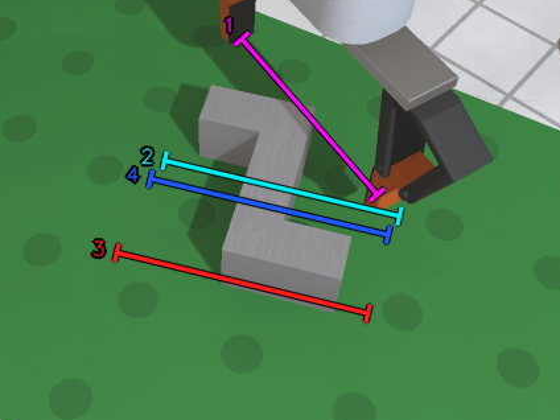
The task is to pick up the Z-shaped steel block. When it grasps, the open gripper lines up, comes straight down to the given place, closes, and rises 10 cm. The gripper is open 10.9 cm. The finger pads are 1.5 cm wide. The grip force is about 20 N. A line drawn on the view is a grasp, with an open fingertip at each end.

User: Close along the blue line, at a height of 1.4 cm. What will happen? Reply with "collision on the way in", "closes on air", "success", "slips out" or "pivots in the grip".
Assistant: success
